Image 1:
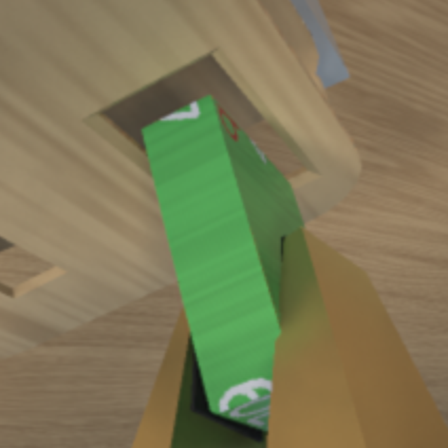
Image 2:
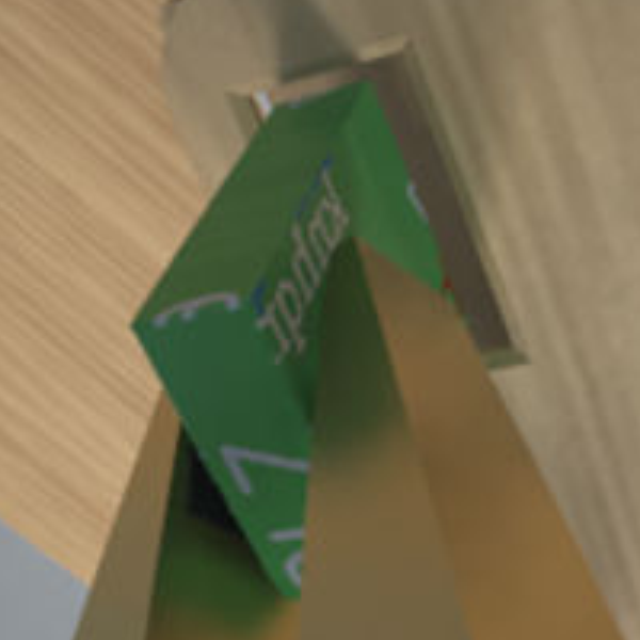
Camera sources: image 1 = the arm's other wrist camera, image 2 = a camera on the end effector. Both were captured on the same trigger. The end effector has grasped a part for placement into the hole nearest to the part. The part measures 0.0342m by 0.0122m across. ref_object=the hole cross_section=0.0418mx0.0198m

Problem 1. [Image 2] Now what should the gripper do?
It's lined up and straight, so slide it straight in.

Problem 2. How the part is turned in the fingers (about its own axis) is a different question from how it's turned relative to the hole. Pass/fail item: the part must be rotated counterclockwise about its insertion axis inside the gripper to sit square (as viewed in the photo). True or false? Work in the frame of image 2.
True

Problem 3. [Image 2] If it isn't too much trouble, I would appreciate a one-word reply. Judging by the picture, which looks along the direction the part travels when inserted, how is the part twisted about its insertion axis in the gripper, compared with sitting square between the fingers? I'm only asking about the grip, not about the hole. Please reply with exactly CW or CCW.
CW
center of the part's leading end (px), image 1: [222, 156]
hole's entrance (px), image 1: [215, 150]
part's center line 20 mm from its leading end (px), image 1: [251, 257]
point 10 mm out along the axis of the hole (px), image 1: [229, 199]
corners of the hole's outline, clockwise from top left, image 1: [98, 120], [213, 60], [309, 176], [216, 218]
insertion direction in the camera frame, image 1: [-0.28, -0.89, 0.37]
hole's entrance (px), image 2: [383, 230]
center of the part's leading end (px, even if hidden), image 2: [375, 215]
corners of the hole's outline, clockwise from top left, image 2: [244, 100], [398, 54], [513, 353], [370, 380]
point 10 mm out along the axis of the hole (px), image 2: [366, 273]
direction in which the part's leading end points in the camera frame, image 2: [0.22, -0.57, 0.79]
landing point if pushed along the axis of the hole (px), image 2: [375, 214]
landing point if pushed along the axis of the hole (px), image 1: [221, 155]
